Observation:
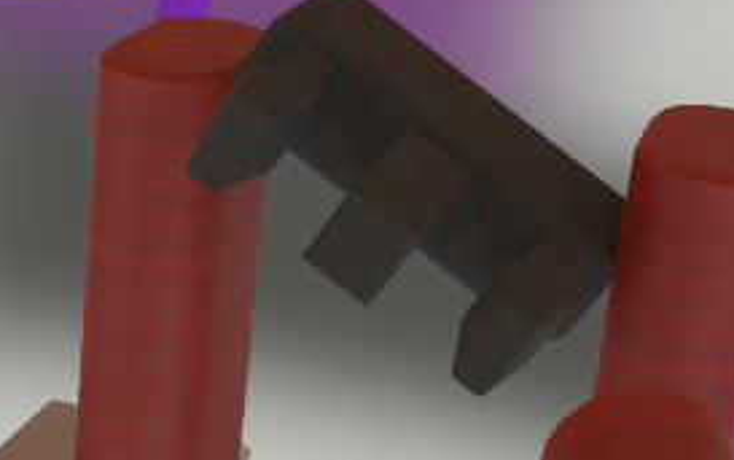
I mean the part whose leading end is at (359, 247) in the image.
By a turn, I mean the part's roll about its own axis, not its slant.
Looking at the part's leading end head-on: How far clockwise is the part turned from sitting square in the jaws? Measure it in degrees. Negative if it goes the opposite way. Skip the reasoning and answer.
28
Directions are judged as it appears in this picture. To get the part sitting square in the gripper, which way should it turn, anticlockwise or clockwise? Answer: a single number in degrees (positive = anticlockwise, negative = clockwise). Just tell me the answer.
28
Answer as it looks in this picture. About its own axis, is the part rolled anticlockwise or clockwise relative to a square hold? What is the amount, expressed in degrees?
28° clockwise
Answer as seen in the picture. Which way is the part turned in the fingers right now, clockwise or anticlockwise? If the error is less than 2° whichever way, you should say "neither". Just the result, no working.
Clockwise
